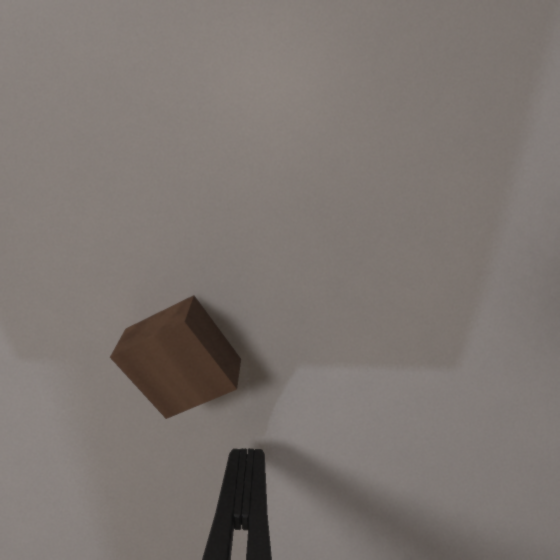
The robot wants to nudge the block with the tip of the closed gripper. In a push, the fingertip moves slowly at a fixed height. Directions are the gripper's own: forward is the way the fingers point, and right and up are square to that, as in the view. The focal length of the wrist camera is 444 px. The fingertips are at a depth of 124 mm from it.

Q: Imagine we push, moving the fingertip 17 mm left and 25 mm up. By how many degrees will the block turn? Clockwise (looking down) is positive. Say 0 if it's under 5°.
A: 24
